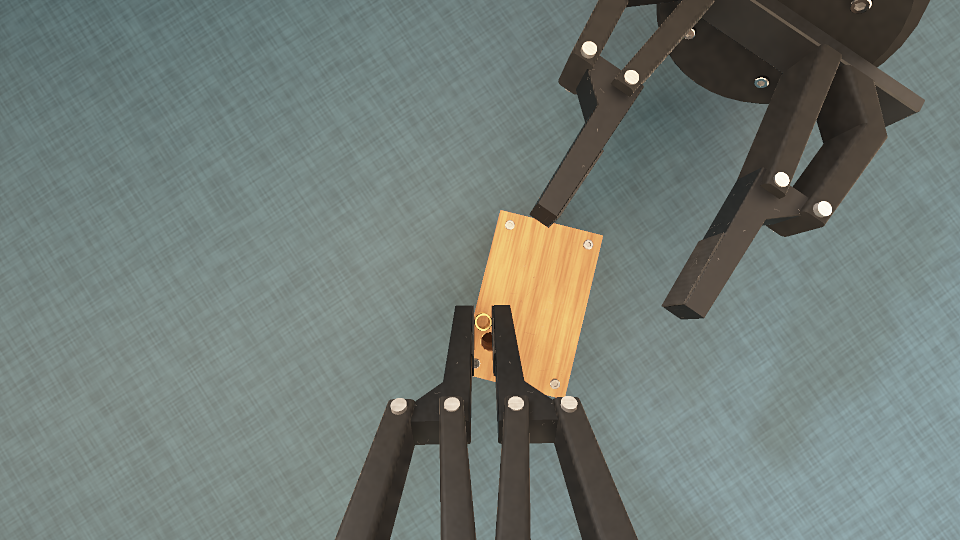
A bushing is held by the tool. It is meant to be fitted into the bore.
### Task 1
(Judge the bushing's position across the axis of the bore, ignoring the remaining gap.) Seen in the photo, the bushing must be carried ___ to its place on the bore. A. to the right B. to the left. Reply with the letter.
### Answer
A

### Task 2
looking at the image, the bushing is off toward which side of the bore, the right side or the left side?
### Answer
the left side

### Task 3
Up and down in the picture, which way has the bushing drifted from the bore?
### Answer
Up

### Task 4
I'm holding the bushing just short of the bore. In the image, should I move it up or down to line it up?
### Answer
down

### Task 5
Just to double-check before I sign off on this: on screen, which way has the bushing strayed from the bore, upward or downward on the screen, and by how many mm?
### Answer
Upward, 9.1 mm
